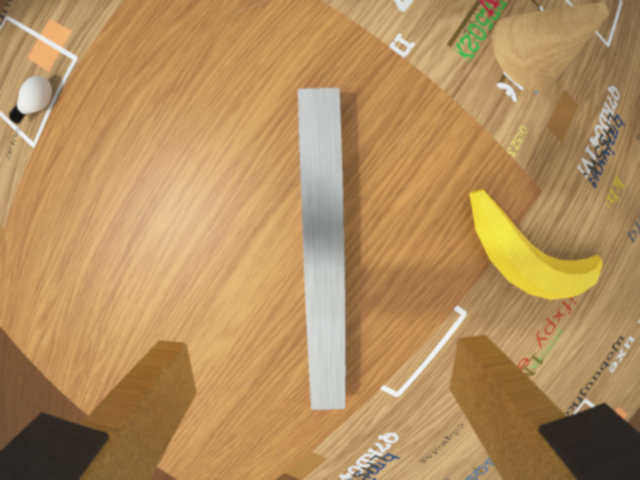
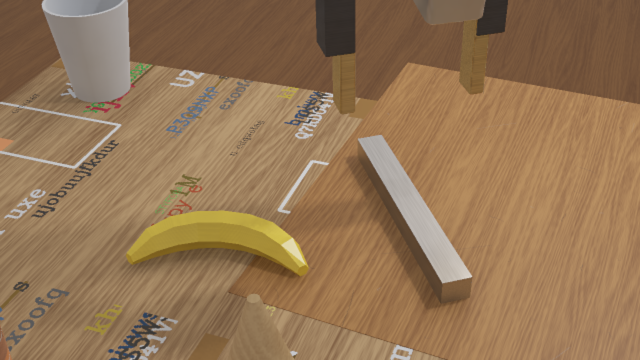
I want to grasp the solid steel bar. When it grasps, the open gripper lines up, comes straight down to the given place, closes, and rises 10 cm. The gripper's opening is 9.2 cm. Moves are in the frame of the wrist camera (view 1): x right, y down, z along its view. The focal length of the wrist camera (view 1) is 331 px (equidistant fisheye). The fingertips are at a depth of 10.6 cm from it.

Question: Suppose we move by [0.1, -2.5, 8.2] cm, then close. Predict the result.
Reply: The fingers miss it, and close on air.
